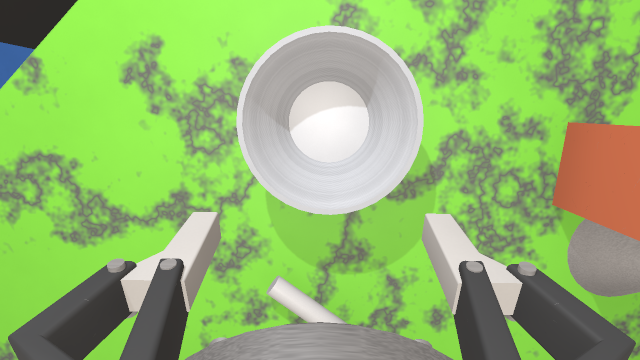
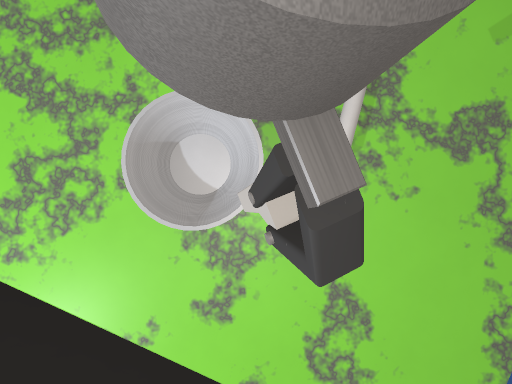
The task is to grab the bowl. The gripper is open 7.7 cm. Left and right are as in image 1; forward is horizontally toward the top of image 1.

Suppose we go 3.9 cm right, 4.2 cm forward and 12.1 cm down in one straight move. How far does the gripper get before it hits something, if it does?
All the way
